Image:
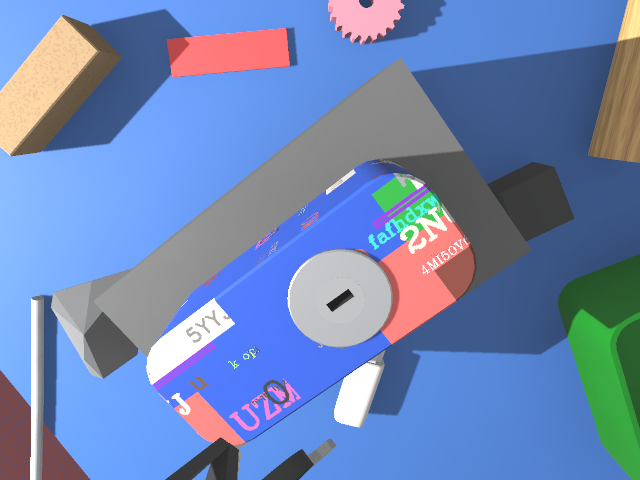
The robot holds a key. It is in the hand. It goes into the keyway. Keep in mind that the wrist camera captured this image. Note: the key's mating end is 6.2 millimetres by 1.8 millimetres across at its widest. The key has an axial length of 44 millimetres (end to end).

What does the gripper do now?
Swing the key's back end 18° right and 26° away from the camera, pivoting on its tip. Turn it 9° clockwise, as seen from its back end. Shift the key 4.3 mm right and 25.1 mm towards the camera. Then slide it straight in.
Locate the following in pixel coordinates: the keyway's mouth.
(340, 300)
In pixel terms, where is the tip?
(330, 444)
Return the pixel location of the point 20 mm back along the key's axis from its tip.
(296, 472)
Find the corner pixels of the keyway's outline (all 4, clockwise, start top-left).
(326, 304), (348, 288), (354, 296), (332, 312)
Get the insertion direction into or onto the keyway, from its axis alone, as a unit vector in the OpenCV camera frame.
[0.00, -0.26, 0.97]
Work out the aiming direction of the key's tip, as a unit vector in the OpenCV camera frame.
[0.33, 0.16, 0.93]
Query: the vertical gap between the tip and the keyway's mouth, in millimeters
20.6 mm
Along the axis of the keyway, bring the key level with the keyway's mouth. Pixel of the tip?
(329, 391)
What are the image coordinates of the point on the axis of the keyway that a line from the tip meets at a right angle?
(344, 339)
